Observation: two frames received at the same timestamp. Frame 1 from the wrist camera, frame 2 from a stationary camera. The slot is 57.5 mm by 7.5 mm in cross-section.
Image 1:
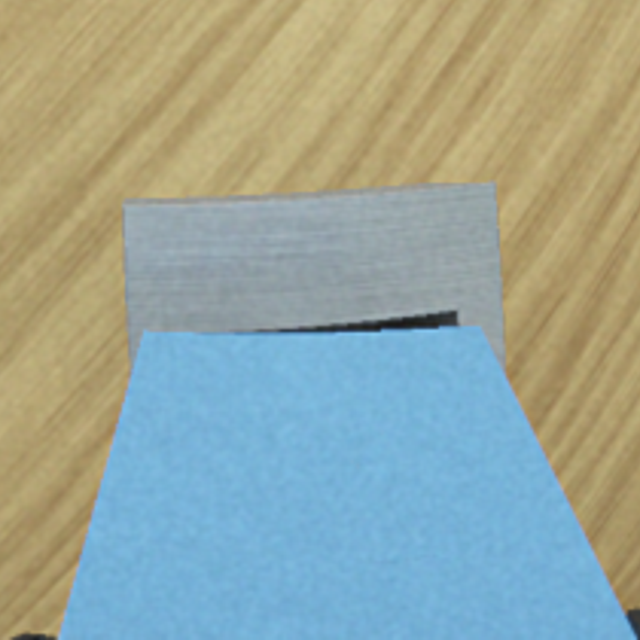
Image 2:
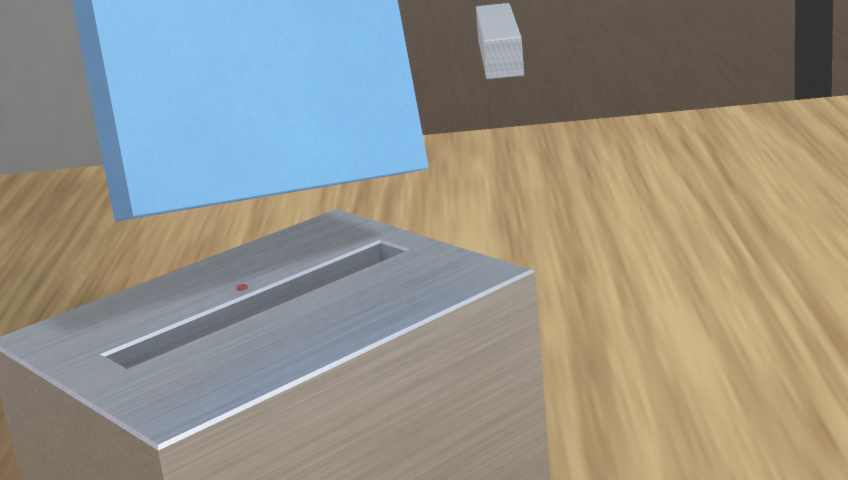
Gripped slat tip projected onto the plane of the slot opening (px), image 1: [293, 331]
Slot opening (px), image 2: [265, 298]
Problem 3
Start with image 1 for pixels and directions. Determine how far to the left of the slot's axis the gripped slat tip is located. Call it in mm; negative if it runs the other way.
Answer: 4.4
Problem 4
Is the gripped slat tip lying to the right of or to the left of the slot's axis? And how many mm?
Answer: Left, 4.4 mm
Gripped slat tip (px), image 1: [312, 349]
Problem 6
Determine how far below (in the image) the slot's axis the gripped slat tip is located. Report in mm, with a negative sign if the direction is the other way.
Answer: -3.0
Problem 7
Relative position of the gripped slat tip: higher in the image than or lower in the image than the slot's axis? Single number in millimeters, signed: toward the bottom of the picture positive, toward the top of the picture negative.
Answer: -3.0
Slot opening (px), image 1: [316, 345]
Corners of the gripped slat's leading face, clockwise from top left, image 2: [114, 221], [133, 217], [428, 168], [405, 173]
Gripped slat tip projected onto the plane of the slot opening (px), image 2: [297, 294]
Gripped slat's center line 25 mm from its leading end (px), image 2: [254, 43]
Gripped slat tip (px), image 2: [282, 193]
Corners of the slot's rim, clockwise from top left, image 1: [163, 336], [458, 310], [459, 346], [165, 374]
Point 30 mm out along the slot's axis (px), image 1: [355, 380]
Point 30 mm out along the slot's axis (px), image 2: [239, 128]
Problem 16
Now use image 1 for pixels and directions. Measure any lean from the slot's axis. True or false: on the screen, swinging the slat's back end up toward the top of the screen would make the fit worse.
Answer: False
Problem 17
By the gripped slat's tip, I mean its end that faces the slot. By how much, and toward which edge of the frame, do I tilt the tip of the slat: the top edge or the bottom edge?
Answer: 18.4° toward the bottom edge
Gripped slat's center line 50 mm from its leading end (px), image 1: [333, 543]
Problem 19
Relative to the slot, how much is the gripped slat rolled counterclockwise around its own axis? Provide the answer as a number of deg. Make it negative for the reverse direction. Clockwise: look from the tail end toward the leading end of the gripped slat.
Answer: -1.4
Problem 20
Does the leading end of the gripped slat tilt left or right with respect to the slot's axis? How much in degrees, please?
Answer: Right, 8.0°
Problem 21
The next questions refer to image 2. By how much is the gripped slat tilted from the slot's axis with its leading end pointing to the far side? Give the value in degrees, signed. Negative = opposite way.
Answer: -20.0
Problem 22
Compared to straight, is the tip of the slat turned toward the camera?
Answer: Yes
